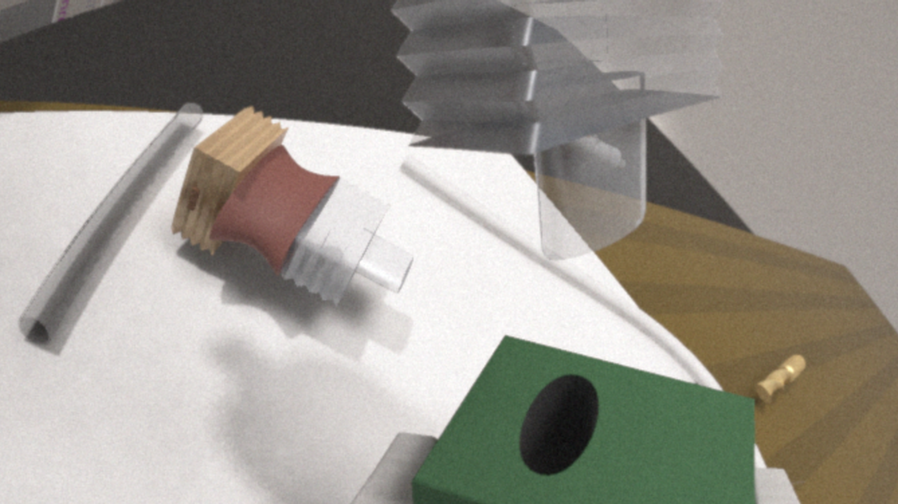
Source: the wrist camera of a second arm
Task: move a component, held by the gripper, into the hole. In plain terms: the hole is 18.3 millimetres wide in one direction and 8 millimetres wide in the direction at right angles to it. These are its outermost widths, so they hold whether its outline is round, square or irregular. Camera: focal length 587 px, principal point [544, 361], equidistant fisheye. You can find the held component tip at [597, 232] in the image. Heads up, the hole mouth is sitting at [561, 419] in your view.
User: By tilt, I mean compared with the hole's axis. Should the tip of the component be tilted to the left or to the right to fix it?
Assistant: The tip should be tilted to the left.
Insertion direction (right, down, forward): [-0.12, 0.81, 0.58]
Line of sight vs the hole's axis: 49.2°
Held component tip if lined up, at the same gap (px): [593, 238]

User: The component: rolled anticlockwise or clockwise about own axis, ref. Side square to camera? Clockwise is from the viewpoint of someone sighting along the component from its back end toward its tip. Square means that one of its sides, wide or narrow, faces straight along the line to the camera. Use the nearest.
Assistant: Clockwise

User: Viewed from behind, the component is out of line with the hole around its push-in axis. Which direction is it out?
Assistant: Clockwise

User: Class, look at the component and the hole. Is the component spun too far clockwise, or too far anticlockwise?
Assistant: clockwise
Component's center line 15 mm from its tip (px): [592, 75]
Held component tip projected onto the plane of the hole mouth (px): [565, 410]

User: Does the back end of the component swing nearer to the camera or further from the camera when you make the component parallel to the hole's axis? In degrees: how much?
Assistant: Nearer, 1.2°

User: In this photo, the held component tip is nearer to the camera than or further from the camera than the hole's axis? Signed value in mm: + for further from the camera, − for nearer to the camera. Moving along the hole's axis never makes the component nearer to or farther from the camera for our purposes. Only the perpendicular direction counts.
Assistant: 1.7

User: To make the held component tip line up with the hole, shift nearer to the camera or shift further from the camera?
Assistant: Nearer
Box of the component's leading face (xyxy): [545, 210, 643, 260]
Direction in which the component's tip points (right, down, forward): [0.06, 0.84, 0.54]
